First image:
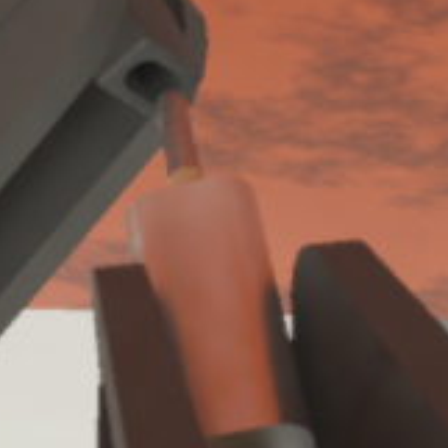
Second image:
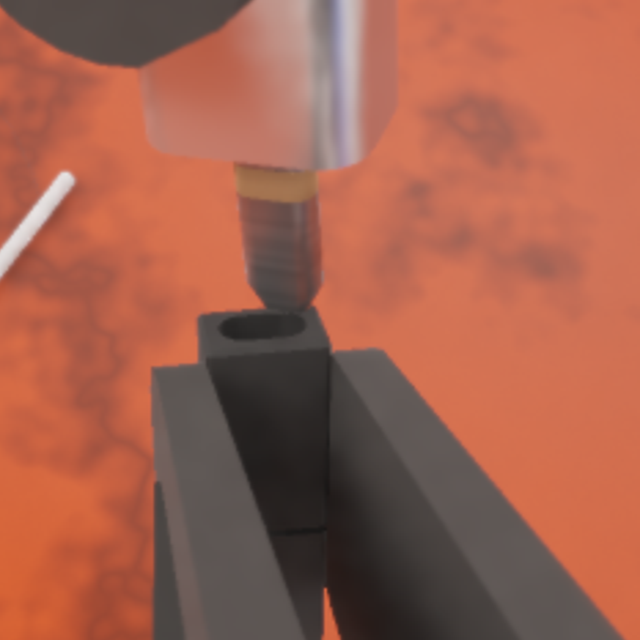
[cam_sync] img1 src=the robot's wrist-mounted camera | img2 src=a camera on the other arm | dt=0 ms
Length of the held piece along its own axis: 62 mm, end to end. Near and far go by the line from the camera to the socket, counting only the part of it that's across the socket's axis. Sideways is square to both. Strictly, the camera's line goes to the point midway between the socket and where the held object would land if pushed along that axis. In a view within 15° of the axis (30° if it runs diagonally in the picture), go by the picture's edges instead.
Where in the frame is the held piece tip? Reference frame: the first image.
[170, 101]
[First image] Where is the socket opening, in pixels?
[152, 82]
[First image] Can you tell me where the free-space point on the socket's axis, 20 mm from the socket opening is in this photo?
[230, 239]
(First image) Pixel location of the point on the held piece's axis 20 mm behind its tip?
[204, 273]
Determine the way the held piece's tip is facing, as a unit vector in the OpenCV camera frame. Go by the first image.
[-0.09, -0.81, 0.58]
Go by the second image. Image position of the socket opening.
[262, 326]
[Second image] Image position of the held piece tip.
[286, 303]
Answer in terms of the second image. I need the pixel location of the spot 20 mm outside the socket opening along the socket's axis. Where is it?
[261, 68]
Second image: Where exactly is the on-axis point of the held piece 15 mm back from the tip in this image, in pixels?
[271, 131]
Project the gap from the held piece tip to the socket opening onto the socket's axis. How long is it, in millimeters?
1.7 mm
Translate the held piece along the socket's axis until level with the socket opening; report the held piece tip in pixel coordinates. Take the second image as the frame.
[286, 323]
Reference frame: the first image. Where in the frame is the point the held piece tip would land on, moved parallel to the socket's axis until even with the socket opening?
[164, 89]
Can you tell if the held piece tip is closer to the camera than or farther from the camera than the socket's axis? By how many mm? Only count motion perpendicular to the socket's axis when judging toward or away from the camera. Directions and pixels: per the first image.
1.7 mm farther
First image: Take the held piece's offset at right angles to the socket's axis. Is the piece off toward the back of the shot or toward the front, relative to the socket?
Toward the back
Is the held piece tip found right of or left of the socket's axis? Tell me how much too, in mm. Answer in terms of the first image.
0.7 mm right
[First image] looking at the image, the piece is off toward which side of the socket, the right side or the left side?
the right side
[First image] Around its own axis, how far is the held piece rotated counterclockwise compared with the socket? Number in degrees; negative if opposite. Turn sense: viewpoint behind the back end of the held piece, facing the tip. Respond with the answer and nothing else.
-30
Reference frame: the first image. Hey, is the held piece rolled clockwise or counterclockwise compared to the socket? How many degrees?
30° clockwise
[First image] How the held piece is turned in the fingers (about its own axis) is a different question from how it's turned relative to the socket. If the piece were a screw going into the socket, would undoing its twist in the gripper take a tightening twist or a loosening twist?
It would take a tightening twist of 10 degrees.
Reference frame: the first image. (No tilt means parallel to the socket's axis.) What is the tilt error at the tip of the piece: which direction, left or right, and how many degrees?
Right, 11°
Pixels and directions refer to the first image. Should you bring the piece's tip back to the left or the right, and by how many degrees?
The left, 11°
